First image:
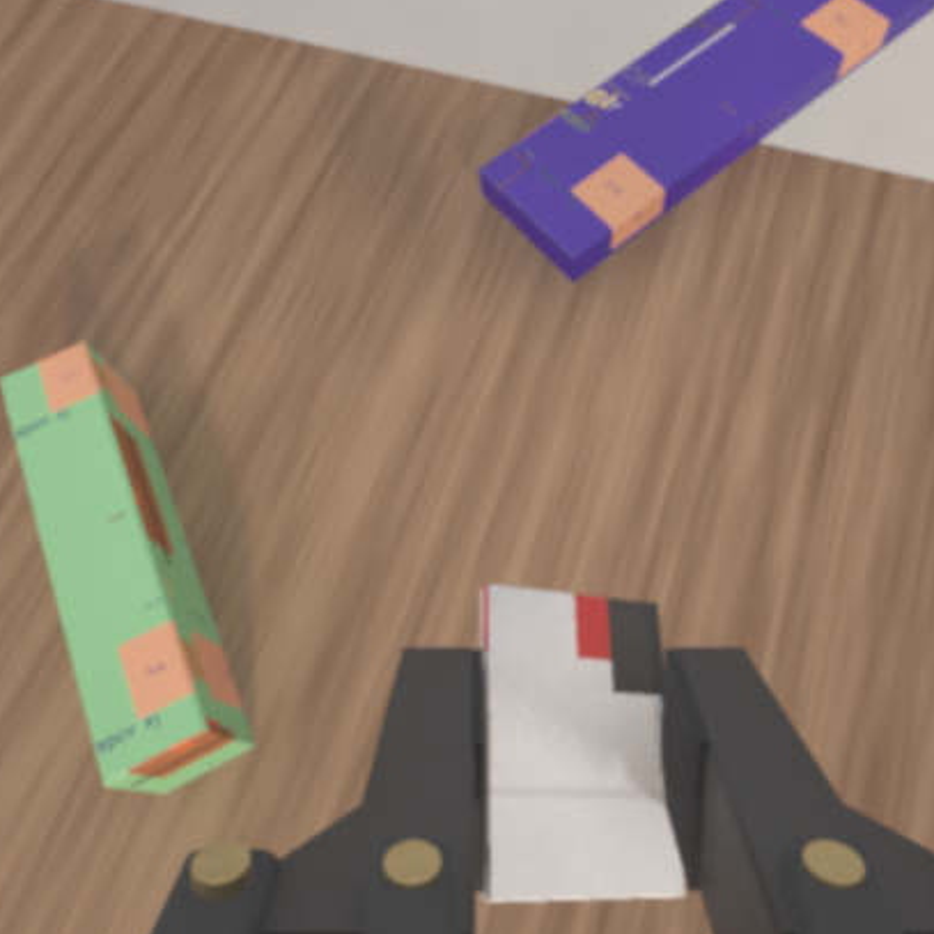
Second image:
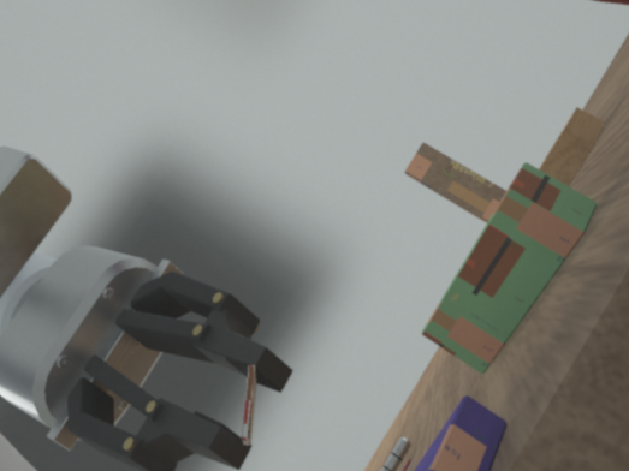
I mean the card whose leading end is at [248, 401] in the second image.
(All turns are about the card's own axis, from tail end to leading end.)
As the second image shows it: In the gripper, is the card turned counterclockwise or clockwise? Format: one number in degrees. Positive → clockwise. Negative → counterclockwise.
-25
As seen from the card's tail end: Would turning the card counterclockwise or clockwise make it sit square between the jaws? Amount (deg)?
Counterclockwise, 25 degrees
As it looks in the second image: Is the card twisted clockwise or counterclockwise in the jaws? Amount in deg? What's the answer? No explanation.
Counterclockwise, 25 degrees
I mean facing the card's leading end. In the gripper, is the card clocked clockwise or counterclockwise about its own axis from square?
Counterclockwise
